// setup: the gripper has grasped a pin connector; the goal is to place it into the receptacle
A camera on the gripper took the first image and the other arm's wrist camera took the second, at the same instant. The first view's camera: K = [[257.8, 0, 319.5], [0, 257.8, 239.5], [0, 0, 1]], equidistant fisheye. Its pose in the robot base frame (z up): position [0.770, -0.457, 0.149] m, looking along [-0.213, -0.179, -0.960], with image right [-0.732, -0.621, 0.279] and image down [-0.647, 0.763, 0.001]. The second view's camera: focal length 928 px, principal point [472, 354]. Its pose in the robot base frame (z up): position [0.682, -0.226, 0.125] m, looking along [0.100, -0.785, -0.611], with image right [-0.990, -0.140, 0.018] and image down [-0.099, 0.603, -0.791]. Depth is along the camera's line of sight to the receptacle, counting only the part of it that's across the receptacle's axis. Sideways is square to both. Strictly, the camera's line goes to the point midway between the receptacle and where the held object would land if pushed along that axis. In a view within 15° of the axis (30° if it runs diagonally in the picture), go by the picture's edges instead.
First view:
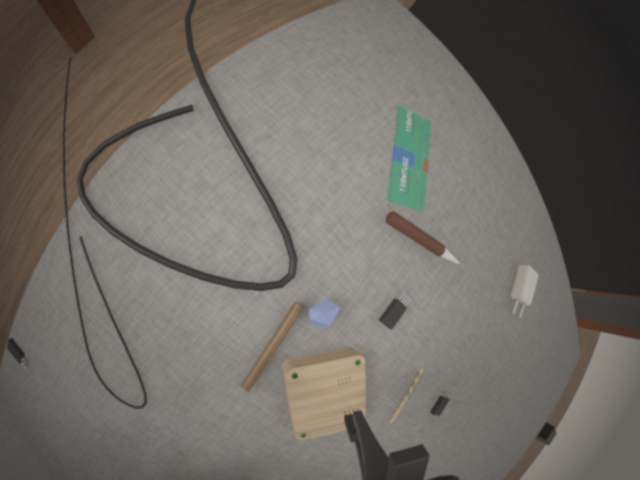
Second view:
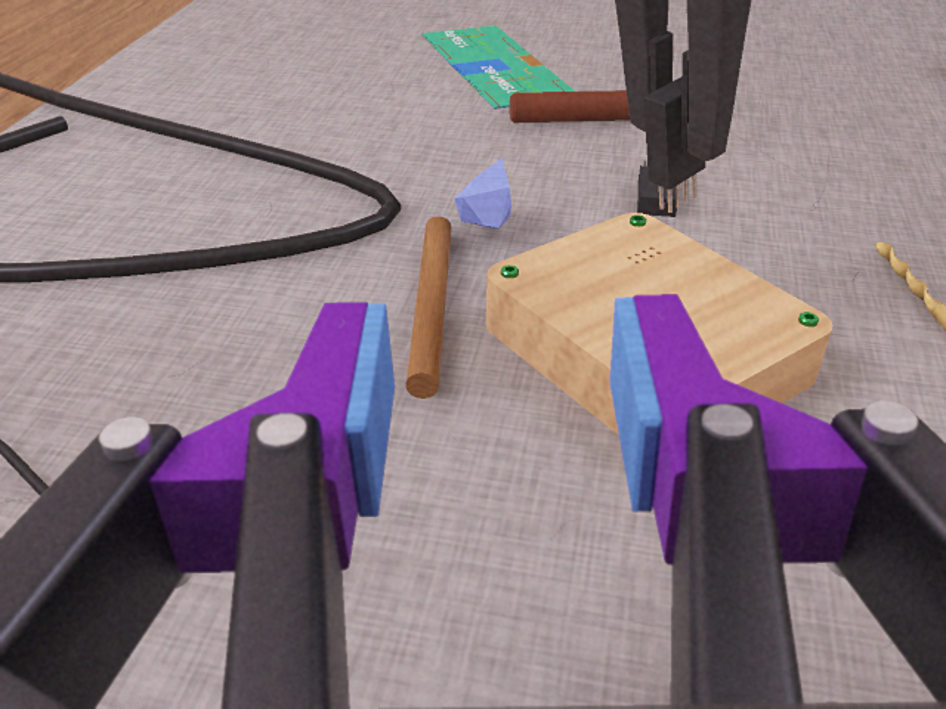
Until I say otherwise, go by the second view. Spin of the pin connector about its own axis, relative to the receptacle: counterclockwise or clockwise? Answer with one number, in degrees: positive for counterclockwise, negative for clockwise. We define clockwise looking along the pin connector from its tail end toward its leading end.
0.0
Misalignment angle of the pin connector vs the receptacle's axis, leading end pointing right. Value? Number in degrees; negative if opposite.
10.2
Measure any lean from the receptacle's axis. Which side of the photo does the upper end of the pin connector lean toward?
The left.
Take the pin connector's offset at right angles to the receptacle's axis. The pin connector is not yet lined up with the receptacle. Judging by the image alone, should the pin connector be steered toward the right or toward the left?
Toward the left
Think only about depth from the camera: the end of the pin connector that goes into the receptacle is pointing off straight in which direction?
Away from the camera
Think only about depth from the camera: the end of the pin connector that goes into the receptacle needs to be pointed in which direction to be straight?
Toward the camera
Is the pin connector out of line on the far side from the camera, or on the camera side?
On the camera side, 9.7 mm.
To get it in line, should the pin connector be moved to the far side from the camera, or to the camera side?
To the far side from the camera, 9.7 mm.
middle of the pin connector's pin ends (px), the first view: [351, 411]
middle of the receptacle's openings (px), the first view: [344, 381]
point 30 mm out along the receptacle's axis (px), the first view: [363, 405]
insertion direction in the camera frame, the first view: [-0.28, 0.00, 0.96]
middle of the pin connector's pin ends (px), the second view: [678, 202]
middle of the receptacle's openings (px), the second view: [644, 255]
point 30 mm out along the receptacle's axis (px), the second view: [662, 140]
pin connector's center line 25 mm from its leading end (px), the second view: [674, 97]
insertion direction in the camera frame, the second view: [-0.02, 0.79, 0.61]
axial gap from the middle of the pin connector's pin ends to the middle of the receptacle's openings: 20.4 mm
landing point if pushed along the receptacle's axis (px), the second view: [665, 279]
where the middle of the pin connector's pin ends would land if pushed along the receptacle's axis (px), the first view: [339, 394]
